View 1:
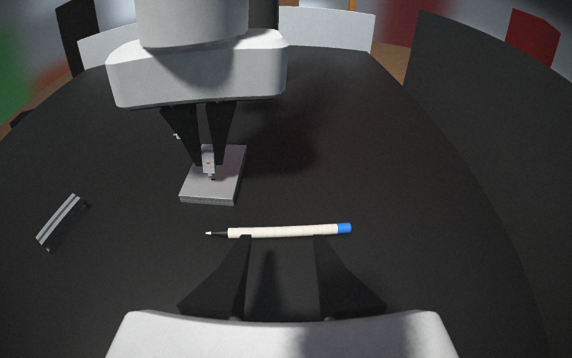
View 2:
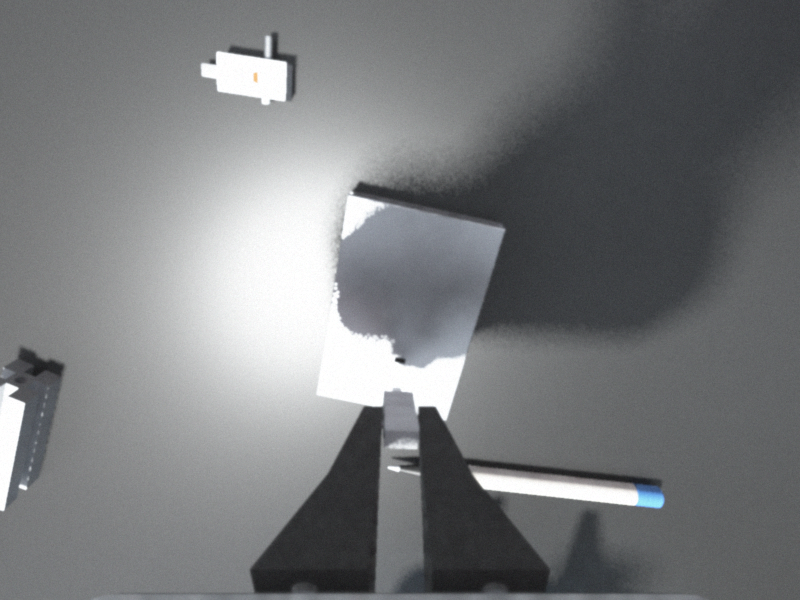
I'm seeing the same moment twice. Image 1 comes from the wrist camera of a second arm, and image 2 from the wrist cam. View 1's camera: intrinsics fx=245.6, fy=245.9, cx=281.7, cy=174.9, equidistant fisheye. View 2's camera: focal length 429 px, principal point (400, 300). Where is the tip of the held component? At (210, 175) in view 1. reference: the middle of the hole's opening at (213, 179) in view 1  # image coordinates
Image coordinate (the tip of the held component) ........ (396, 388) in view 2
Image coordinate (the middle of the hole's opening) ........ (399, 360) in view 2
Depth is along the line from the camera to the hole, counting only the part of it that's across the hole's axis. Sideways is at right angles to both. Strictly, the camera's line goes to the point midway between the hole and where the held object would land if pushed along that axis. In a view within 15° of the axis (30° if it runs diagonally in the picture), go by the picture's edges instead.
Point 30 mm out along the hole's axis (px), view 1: (207, 156)
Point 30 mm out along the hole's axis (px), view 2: (395, 406)
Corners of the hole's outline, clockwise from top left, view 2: (395, 357), (405, 359), (404, 364), (393, 361)
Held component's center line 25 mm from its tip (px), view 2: (400, 432)
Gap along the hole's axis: 11.3 mm
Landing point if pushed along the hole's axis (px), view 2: (398, 372)
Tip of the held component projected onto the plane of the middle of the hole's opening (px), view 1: (212, 183)
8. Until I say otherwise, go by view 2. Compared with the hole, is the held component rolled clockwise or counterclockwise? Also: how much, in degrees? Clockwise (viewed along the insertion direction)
Can't tell exactly from this view: somewhere between 15° clockwise and 14° counterclockwise. A closer look or another angle would help.
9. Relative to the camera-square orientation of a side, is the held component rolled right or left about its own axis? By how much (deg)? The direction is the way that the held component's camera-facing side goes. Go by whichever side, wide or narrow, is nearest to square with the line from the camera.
Can't tell exactly from this view: somewhere between 13° left and 16° right. I'd look again from closer, or from another side.
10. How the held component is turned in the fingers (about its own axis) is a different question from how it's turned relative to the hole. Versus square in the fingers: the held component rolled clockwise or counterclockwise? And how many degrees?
Unclear from this view: probably between 30° clockwise and 1° clockwise. A closer look or another angle would help.
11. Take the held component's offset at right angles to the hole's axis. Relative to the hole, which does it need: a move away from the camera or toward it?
toward
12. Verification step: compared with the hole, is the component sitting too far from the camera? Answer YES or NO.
YES
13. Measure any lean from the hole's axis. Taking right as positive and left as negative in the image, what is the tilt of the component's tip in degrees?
-7°
